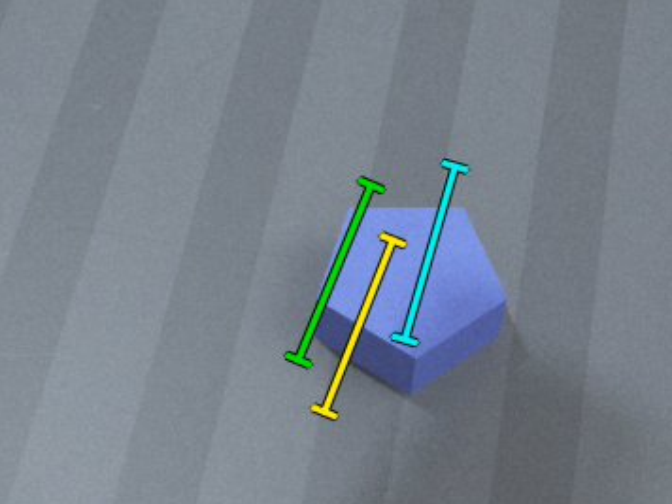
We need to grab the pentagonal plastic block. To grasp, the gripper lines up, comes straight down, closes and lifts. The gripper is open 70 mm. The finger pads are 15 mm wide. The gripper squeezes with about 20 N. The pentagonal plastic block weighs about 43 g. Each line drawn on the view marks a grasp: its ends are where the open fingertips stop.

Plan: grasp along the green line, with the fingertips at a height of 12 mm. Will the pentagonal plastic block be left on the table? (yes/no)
no
